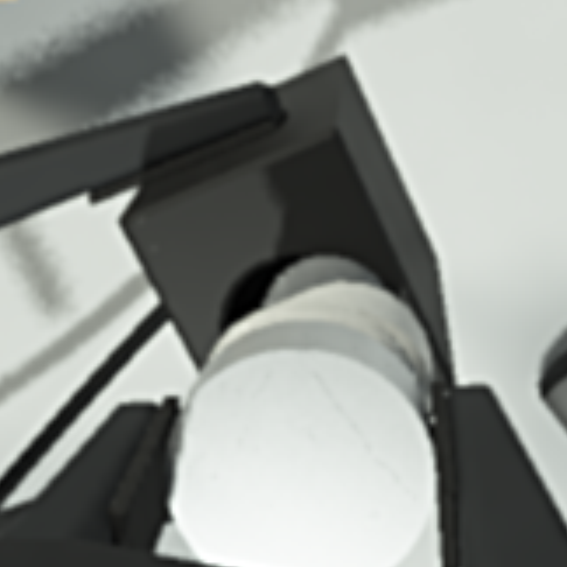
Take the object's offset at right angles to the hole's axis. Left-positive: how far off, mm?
-4 mm
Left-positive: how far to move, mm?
4 mm
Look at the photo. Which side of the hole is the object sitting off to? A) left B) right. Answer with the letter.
B
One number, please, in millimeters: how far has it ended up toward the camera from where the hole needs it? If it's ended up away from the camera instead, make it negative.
+2 mm
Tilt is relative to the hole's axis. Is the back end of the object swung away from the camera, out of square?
No
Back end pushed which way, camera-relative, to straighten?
Away from the camera.
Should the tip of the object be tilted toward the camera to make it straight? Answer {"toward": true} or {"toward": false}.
{"toward": true}
